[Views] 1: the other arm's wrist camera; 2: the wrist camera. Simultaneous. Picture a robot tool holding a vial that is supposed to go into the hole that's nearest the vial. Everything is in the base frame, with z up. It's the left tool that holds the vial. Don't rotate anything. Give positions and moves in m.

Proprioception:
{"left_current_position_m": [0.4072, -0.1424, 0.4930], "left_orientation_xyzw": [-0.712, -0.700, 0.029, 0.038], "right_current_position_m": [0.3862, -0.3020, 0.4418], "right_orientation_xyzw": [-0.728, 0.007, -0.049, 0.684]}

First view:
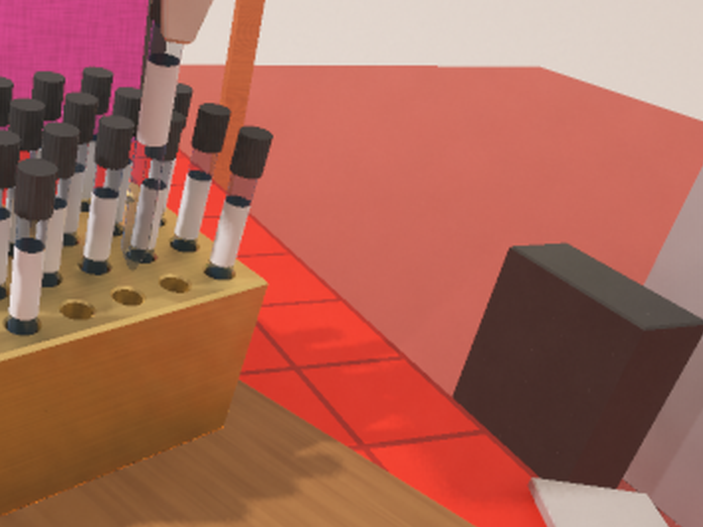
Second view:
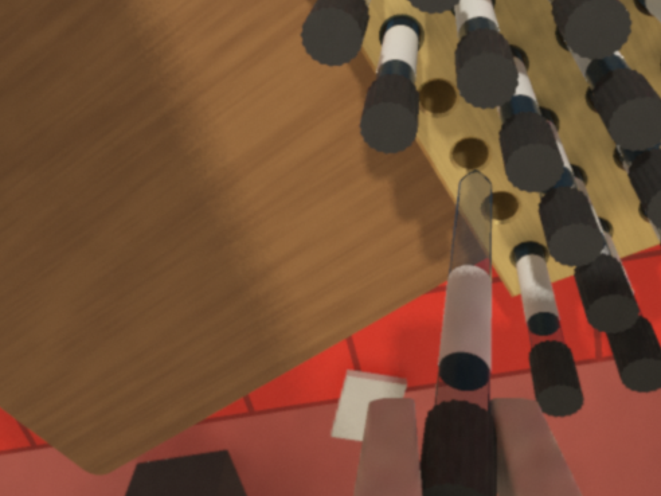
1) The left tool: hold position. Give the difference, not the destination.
[0.0000, 0.0000, 0.0000]
